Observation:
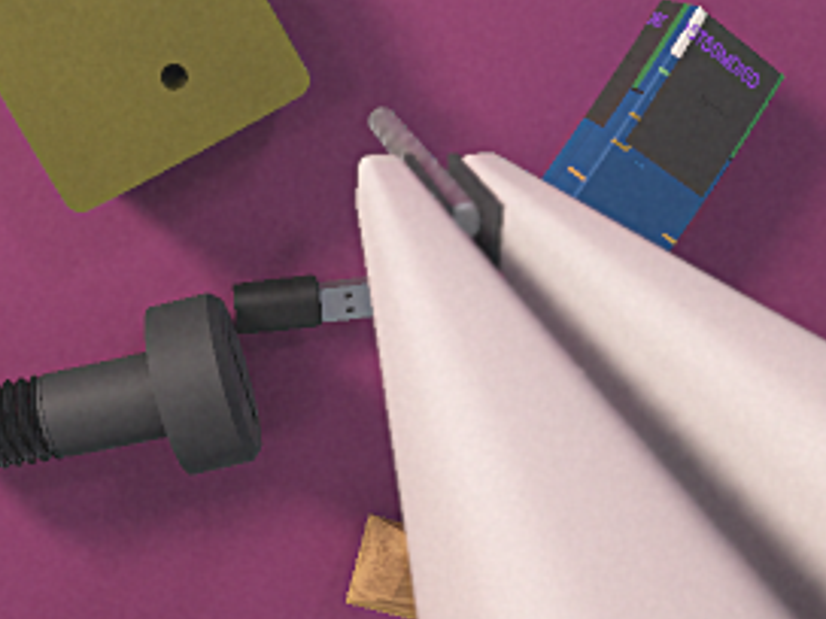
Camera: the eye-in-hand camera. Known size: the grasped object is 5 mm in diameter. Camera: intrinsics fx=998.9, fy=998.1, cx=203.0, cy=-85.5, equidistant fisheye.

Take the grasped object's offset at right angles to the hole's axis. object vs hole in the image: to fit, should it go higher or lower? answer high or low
high

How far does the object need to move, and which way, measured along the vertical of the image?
6.5 mm toward the top

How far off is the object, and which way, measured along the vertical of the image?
6.5 mm toward the bottom

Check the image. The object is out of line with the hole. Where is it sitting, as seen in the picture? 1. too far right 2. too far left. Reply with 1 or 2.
1

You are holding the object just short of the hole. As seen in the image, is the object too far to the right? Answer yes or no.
Yes
